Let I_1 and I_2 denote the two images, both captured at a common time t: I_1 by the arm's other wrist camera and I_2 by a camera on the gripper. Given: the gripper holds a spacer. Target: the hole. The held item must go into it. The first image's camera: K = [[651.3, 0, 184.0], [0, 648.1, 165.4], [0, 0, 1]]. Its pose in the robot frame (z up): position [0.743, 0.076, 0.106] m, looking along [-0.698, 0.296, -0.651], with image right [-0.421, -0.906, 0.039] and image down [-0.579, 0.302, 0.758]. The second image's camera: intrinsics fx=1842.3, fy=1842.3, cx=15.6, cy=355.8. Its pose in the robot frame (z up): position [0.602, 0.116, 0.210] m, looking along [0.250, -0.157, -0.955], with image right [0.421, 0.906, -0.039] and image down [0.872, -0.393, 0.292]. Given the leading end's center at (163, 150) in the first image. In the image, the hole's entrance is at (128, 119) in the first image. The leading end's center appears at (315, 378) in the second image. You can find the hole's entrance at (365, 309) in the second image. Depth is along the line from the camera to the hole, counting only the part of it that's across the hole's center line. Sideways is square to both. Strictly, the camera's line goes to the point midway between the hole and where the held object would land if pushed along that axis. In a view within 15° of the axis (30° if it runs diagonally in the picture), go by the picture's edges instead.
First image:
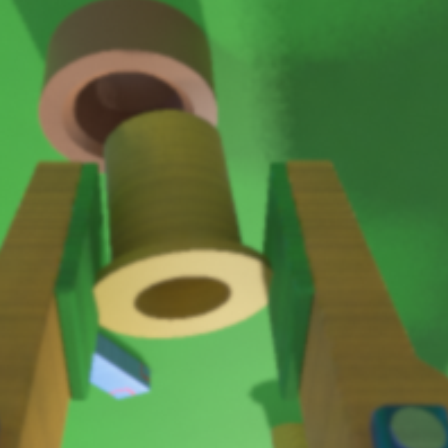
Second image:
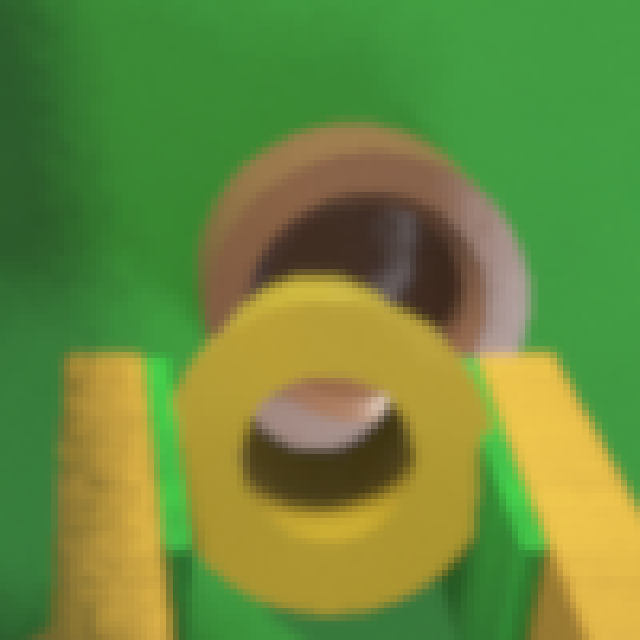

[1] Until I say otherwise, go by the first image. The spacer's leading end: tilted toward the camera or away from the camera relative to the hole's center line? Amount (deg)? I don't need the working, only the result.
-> 3.3° toward

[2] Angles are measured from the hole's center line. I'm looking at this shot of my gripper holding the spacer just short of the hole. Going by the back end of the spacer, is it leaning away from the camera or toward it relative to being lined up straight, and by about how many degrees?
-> Away from the camera, 3.3°

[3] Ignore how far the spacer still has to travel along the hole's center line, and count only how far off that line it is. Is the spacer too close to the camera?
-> Yes.

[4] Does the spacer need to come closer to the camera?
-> No.

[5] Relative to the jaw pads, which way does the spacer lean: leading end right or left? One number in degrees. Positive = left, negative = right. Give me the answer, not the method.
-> 7.0
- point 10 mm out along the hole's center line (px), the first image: (128, 158)
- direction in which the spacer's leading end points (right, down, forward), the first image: [-0.12, -0.79, 0.60]
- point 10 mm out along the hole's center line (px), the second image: (379, 335)
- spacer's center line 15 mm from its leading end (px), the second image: (321, 416)
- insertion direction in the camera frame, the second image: [0.04, -0.29, 0.96]
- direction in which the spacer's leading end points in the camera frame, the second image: [0.12, -0.23, 0.97]
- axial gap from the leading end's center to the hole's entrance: 12.1 mm
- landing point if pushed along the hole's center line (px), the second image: (303, 344)
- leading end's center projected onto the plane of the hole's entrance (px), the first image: (162, 103)

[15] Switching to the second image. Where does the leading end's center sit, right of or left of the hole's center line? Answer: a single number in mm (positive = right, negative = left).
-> -7.7

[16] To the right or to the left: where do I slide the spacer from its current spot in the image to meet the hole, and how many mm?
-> To the right, 7.7 mm
